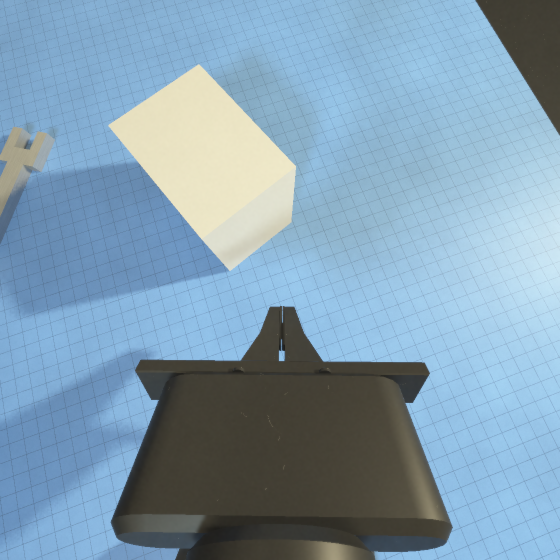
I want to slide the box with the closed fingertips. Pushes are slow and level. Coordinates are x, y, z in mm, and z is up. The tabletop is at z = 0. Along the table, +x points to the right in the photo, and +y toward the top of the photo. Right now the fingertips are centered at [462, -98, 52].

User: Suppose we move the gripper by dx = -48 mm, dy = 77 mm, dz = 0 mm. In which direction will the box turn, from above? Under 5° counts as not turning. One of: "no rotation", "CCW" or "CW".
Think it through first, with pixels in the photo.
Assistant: The push goes from [282, 308] to [203, 183].
In the photo, it goes mostly up.
The center of mass is at [216, 182]. Projected to the push's height, it's at [211, 170].
The push's line passes left of the center of mass.
Pushing up, left of the center of mass, turns it clockwise.
Answer: CW
